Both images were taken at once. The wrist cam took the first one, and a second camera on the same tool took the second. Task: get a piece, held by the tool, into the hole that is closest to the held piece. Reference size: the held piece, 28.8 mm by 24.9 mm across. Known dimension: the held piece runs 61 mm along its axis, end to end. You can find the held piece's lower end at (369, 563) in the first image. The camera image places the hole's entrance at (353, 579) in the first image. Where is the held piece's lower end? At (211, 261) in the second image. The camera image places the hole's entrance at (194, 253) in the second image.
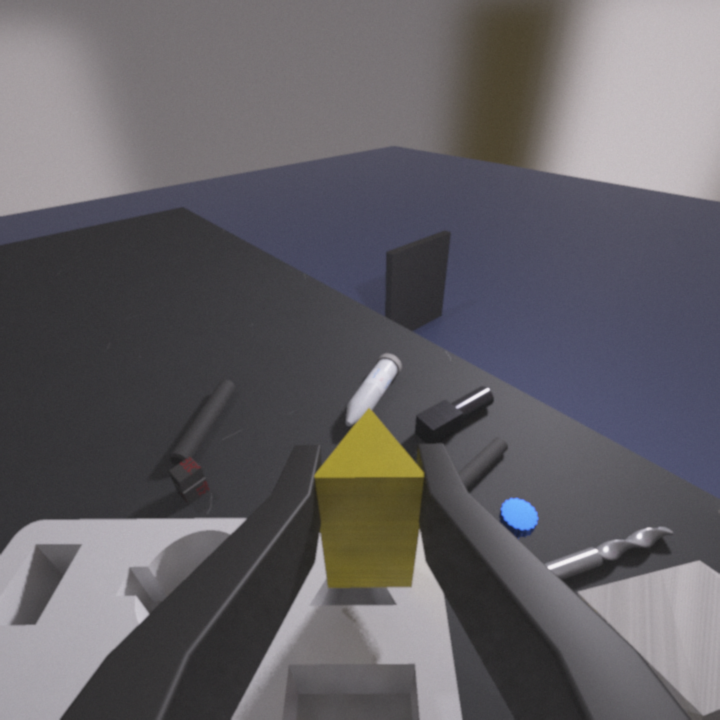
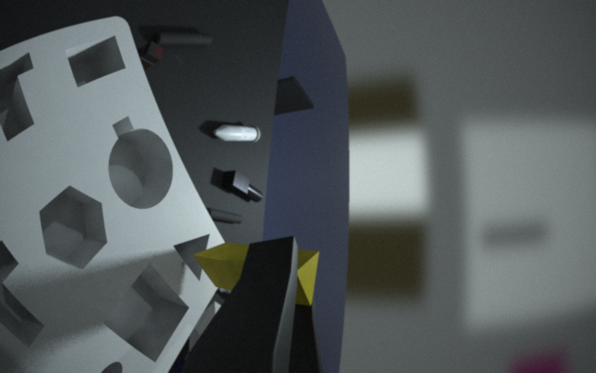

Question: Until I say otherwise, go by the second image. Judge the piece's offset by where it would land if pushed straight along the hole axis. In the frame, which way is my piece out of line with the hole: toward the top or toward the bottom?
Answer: bottom

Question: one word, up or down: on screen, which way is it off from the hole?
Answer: down

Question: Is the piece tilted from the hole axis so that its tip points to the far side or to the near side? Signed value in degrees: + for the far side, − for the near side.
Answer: 0.5

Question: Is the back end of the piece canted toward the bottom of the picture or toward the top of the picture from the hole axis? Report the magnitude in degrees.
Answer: 1.3 degrees down

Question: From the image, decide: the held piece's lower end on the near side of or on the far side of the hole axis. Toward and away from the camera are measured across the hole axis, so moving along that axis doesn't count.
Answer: Far side

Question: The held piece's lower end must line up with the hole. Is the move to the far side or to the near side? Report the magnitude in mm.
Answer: 5.2 mm to the near side

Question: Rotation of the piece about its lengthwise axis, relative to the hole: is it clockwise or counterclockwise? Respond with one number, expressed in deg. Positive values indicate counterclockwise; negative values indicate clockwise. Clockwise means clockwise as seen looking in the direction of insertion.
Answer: 0.0
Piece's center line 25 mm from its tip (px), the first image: (369, 525)
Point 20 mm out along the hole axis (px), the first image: (351, 550)
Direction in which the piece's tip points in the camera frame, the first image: [0.01, 0.80, 0.60]
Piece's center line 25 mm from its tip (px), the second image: (246, 267)
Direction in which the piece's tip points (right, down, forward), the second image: [-0.91, 0.03, 0.41]
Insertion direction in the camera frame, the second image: [-0.92, 0.05, 0.39]
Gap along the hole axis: 10.0 mm
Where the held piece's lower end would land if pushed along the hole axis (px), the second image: (200, 259)
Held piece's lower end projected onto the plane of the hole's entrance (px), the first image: (369, 576)
